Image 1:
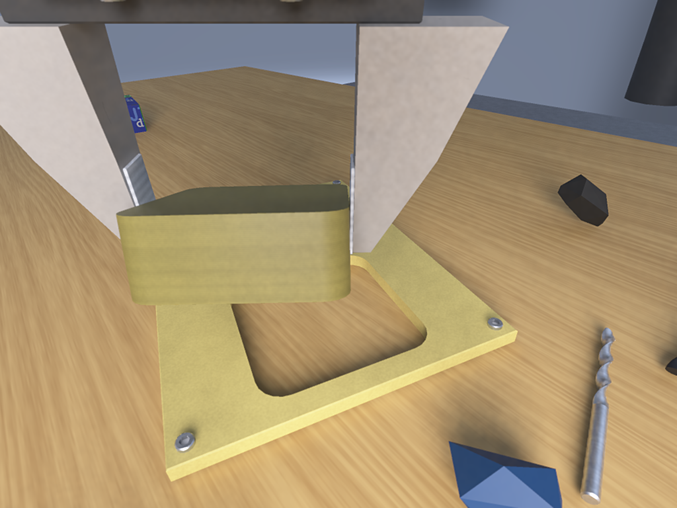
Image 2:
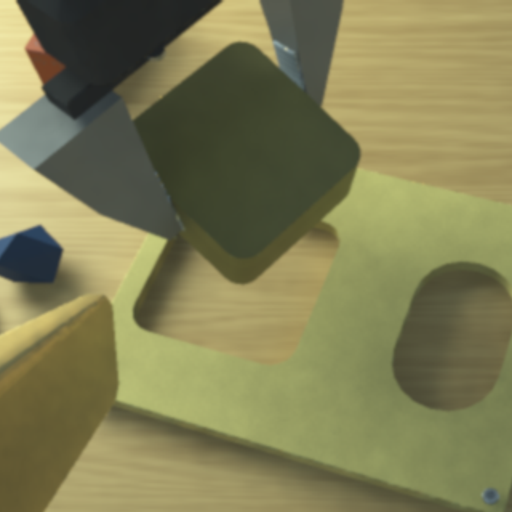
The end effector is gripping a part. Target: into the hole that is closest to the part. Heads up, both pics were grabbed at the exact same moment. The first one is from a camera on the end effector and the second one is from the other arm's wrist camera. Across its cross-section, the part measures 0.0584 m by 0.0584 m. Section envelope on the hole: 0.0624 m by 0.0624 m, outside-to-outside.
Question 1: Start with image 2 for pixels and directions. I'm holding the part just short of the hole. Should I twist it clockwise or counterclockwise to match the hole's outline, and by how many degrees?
Counterclockwise, 24 degrees.

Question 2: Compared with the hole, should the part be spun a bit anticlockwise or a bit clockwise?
anticlockwise

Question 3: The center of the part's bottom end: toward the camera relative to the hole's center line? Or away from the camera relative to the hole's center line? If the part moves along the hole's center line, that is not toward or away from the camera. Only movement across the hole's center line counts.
Away

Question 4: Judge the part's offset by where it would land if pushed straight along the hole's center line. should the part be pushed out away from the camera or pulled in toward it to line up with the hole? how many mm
pulled in toward the camera, 17.7 mm

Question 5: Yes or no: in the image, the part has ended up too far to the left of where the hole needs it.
No

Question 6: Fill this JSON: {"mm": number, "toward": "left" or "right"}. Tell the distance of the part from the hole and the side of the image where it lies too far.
{"mm": 10.9, "toward": "right"}

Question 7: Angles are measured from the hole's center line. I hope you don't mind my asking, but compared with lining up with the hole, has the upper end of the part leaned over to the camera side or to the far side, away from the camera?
Camera side

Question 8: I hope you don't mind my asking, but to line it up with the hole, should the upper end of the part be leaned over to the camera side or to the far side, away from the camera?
Far side

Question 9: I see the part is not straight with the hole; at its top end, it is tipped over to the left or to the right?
It is tipped to the right.
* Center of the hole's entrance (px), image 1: (321, 311)
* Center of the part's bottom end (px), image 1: (259, 267)
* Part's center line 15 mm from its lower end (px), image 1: (255, 221)
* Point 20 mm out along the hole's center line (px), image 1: (318, 268)
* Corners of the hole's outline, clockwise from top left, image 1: (225, 287), (358, 251), (437, 339), (262, 405)
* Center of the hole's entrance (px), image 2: (237, 274)
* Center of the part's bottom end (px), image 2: (241, 179)
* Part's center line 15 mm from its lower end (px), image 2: (242, 158)
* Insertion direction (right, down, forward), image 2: [0.04, 0.43, 0.90]
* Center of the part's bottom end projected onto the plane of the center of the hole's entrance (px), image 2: (254, 228)
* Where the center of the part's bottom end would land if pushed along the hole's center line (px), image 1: (270, 330)
